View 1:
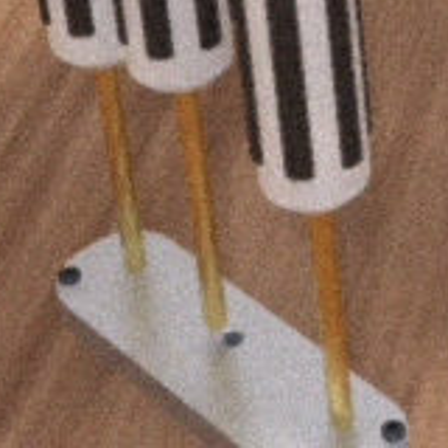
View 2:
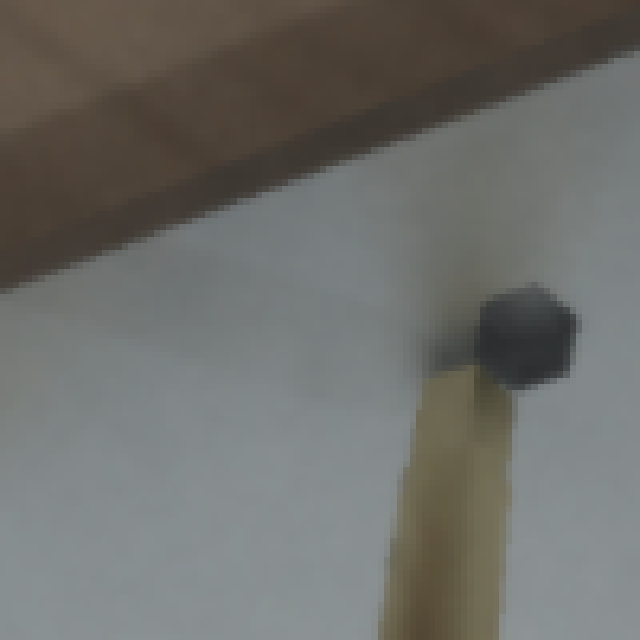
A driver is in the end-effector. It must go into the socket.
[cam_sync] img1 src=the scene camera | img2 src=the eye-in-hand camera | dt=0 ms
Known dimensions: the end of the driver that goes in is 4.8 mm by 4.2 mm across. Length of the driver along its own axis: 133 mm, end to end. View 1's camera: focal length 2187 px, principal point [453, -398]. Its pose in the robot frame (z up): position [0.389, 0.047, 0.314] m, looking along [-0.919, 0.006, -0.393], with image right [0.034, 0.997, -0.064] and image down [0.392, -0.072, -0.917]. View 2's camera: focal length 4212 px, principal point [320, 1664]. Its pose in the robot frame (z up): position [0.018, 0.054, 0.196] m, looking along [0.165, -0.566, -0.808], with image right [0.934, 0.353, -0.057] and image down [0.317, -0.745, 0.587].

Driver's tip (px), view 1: [216, 324]
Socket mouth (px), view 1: [233, 339]
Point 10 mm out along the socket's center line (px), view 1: [228, 299]
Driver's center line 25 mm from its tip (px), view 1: [202, 222]
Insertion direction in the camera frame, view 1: [0.06, 0.92, 0.39]
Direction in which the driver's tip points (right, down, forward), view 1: [0.07, 0.92, 0.38]
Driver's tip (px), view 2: [464, 413]
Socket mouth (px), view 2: [526, 338]
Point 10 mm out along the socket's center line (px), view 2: [522, 415]
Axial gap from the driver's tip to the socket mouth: 3 mm
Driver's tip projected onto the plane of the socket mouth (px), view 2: [466, 392]
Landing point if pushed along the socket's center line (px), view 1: [217, 334]
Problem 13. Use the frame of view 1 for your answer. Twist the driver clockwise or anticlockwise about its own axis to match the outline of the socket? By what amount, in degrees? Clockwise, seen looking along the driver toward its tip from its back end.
3° anticlockwise
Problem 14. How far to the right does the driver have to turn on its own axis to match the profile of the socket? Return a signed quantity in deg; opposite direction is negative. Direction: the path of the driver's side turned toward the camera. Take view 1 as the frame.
3
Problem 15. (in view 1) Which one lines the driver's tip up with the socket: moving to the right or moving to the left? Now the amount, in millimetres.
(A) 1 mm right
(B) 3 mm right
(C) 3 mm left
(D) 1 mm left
B
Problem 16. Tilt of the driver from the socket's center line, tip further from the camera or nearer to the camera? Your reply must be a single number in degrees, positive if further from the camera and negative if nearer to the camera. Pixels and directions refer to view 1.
-1
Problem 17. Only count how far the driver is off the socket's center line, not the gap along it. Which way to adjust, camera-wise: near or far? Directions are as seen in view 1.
Near.
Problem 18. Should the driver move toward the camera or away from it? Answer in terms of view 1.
toward
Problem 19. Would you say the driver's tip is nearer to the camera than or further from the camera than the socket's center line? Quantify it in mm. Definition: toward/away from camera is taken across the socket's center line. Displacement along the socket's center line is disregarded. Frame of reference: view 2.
3 mm further
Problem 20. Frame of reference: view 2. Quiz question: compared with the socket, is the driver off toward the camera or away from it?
Away from it
